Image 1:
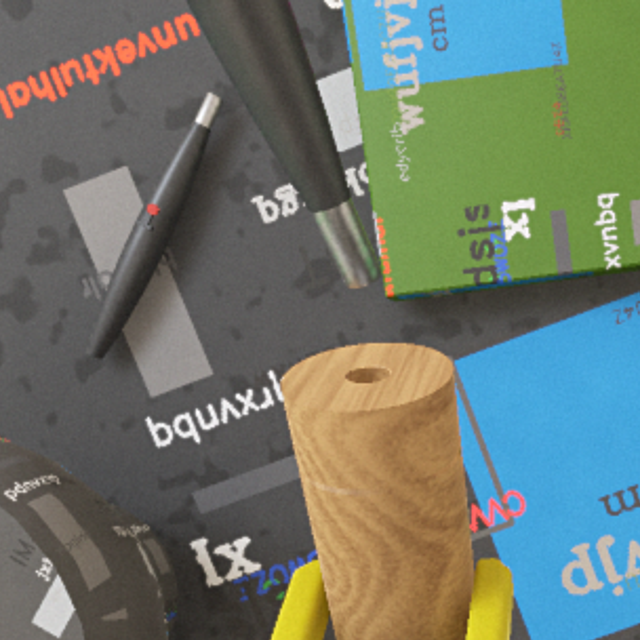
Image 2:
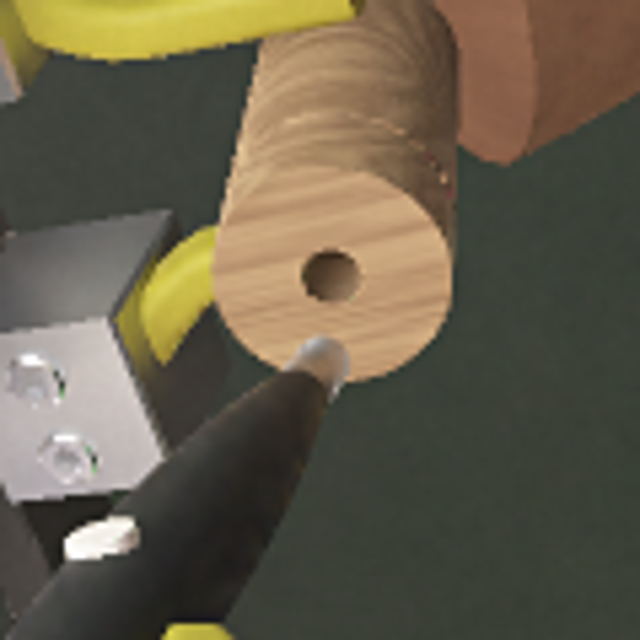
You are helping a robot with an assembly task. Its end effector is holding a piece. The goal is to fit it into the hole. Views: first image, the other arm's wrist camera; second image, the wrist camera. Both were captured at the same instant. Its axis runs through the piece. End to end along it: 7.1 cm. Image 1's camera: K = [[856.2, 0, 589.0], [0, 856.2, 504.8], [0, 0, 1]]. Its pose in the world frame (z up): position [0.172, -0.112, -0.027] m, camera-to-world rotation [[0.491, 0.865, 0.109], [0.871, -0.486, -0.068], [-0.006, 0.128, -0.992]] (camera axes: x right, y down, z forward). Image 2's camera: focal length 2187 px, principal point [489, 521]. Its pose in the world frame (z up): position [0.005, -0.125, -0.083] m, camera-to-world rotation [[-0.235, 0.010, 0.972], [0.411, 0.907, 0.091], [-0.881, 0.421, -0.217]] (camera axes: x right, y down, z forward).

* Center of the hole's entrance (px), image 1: [368, 374]
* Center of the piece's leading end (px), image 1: [364, 279]
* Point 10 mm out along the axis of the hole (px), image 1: [352, 276]
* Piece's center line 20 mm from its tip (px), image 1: [263, 53]
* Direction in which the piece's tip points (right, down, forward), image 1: [0.25, 0.75, 0.61]
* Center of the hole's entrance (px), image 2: [331, 278]
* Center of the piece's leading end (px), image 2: [324, 361]
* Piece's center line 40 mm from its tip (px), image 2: [135, 606]
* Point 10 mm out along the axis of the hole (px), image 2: [322, 348]
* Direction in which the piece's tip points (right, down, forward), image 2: [0.17, -0.38, 0.91]
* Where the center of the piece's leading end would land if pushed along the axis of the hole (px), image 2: [333, 292]
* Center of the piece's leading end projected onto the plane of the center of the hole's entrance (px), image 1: [379, 374]
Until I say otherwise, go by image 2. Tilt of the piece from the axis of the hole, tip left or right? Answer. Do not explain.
Right
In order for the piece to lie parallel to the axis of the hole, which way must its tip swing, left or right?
Left
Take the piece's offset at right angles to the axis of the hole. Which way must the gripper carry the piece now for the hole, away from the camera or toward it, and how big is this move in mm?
Toward the camera, 1 mm.
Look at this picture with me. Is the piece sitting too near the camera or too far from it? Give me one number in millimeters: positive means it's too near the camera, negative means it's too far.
-1 mm
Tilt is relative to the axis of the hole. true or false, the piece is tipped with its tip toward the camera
false
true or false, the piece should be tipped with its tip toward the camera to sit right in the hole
true
